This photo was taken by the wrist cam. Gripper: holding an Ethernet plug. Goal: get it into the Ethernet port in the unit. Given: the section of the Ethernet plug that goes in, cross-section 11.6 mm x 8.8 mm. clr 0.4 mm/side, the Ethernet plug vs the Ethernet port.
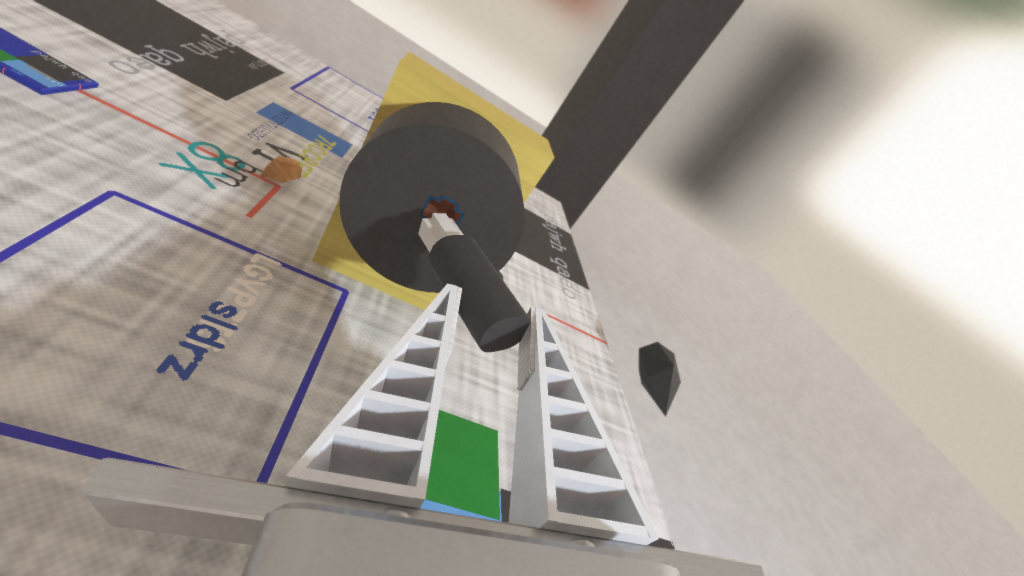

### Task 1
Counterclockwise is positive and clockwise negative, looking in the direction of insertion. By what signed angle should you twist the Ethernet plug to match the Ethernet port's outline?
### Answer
-13°
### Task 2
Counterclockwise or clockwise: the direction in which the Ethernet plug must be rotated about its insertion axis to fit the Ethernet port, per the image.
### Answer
clockwise
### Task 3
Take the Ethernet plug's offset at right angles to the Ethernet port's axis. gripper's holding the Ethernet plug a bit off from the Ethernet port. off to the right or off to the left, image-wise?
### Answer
to the left
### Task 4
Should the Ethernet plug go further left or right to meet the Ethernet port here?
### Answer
right
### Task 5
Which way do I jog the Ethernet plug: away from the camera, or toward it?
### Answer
toward
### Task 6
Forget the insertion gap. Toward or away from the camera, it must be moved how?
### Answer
Toward the camera
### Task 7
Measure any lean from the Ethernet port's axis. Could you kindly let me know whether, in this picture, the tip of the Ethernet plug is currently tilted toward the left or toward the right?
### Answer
The tip is tilted toward the left.
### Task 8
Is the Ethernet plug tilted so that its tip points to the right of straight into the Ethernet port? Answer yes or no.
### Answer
no
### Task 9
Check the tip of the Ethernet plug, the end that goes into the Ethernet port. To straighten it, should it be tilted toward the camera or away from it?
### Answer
Away from it
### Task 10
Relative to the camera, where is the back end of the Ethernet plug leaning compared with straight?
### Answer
Away from the camera
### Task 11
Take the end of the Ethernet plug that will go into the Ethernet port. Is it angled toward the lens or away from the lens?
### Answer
Toward the lens
